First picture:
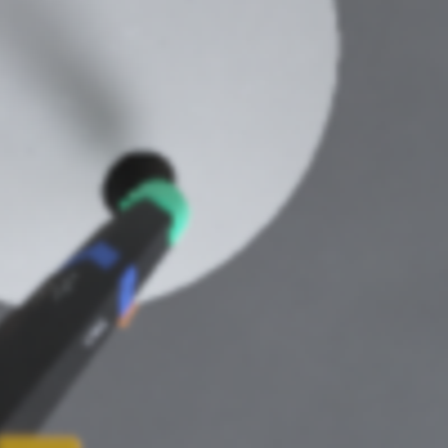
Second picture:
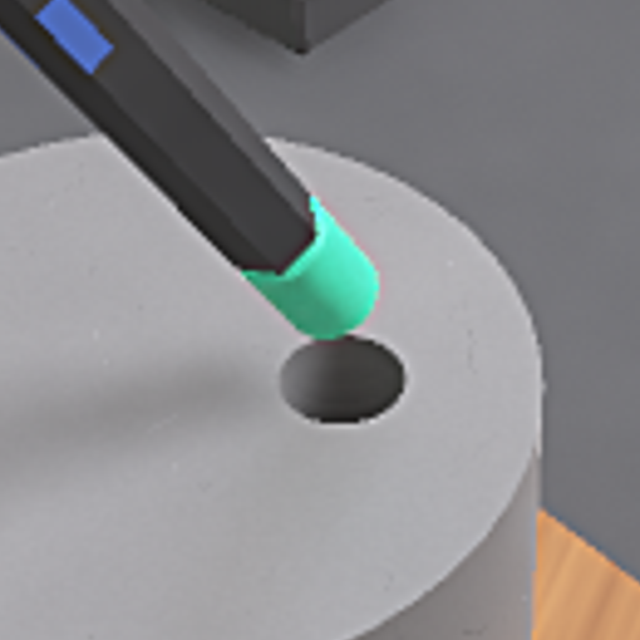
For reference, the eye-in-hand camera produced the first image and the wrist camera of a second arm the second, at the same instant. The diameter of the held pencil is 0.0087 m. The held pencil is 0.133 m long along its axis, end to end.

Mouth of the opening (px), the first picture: (139, 187)
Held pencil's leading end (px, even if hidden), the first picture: (159, 211)
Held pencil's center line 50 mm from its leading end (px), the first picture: (91, 290)
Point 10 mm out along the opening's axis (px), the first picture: (160, 212)
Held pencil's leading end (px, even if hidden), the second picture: (336, 298)
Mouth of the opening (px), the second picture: (341, 378)
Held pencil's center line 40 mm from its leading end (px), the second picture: (118, 63)
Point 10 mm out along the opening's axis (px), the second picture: (337, 296)
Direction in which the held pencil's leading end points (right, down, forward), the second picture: [0.33, 0.30, 0.90]
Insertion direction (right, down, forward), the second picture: [-0.01, 0.65, 0.76]
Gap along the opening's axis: 9.7 mm
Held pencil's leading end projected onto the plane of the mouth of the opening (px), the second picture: (340, 378)
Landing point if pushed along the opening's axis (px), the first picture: (139, 186)

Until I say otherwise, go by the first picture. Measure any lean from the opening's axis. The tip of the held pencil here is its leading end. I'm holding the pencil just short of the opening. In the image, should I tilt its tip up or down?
Up

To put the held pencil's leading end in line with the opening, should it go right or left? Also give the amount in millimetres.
0.0 mm

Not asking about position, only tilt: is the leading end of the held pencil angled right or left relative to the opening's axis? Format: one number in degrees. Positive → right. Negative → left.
26

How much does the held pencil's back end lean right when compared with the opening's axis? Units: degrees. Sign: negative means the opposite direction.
-26
